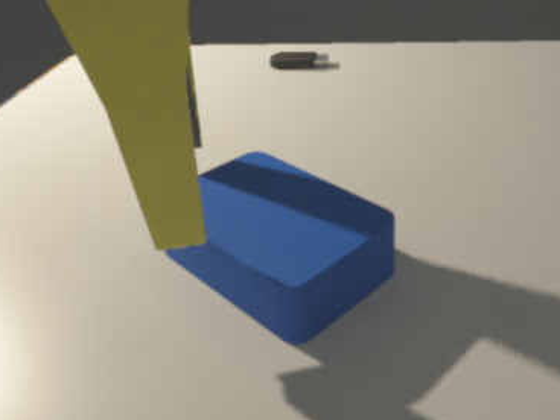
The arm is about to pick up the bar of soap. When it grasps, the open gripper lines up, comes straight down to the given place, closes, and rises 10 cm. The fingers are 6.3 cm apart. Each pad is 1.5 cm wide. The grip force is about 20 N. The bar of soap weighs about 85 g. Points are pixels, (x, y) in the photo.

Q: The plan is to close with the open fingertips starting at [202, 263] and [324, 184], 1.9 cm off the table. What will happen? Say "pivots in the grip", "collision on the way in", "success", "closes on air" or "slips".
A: success
